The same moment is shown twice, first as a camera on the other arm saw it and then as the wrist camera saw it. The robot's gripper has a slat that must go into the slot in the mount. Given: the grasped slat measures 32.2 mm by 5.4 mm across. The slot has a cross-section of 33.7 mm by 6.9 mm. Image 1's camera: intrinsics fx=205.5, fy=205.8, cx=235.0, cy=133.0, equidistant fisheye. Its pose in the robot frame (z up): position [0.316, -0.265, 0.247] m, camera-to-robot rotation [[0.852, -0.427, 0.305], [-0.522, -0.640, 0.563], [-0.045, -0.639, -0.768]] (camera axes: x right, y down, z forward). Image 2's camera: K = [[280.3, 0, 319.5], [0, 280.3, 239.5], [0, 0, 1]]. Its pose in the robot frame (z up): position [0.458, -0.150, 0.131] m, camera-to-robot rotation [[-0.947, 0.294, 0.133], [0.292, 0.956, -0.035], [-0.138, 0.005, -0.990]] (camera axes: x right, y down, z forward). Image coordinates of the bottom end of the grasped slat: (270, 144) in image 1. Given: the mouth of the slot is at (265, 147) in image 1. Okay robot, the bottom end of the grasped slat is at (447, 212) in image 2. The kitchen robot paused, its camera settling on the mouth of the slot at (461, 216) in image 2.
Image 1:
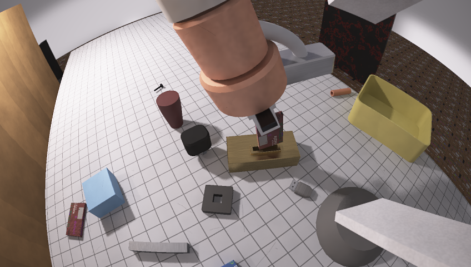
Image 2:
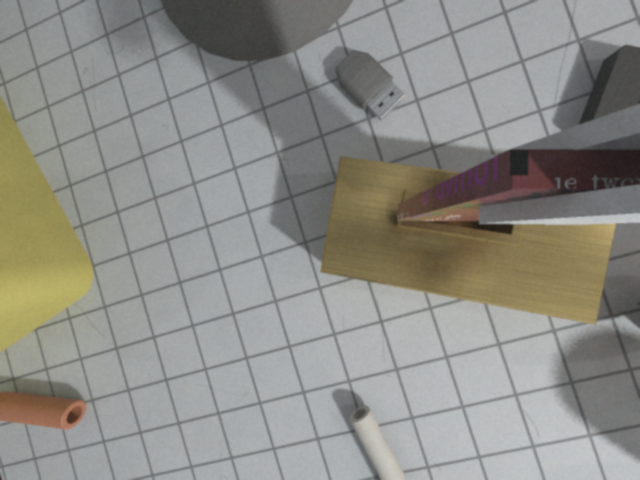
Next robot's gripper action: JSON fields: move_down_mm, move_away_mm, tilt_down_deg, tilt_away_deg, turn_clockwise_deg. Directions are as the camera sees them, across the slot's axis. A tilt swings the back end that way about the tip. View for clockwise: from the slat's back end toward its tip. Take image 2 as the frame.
{"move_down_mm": 2.5, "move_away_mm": 6.1, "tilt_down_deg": -1, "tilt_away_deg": -8, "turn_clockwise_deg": 10}
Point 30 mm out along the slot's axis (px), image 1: (267, 133)
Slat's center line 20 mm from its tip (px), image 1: (270, 135)
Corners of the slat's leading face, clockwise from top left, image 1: (258, 146), (281, 138), (282, 142), (259, 149)
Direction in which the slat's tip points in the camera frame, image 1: [0.17, 0.60, 0.78]
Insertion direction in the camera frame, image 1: [0.05, 0.64, 0.77]
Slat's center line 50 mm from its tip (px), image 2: (601, 177)
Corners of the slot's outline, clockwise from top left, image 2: (413, 199), (515, 214), (511, 234), (409, 218)
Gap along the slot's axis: 6 mm
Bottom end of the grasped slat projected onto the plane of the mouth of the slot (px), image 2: (441, 214)
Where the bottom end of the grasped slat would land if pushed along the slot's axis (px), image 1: (270, 147)
